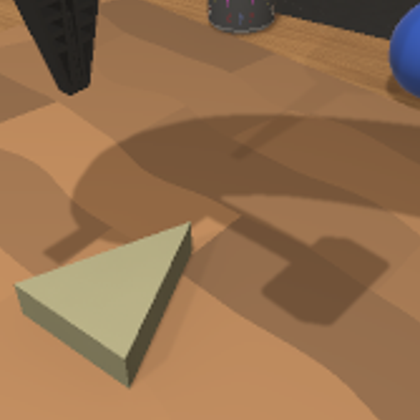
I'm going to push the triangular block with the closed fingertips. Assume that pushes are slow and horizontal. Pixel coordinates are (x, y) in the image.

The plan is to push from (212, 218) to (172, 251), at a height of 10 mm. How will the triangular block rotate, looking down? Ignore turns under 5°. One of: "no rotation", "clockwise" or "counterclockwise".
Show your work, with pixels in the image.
In the image, it goes mostly left.
The center of mass is at (114, 298).
The push's line passes through the center of mass.
Pushing left, through the center of mass, slides it with almost no turn.
Answer: no rotation
